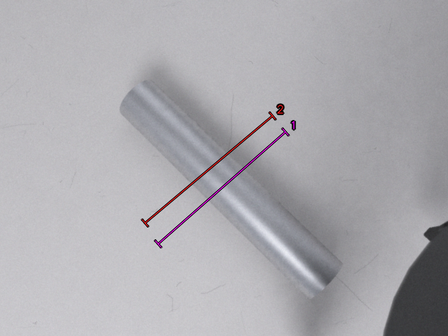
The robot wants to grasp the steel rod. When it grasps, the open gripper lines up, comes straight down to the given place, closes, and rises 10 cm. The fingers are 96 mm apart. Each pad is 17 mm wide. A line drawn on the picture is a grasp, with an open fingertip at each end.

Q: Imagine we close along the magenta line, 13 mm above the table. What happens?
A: It's held firmly, and lifts cleanly.
